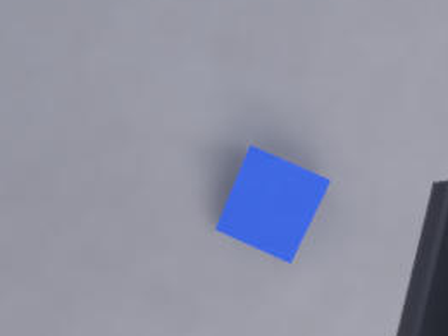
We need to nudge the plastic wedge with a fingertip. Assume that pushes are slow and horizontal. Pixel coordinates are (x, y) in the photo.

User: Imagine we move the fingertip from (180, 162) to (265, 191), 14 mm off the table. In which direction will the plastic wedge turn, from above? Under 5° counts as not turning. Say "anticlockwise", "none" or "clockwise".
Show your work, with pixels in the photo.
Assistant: In the photo, it goes mostly right.
The center of mass is at (275, 195).
The push's line passes through the center of mass.
Pushing right, through the center of mass, slides it with almost no turn.
Answer: none
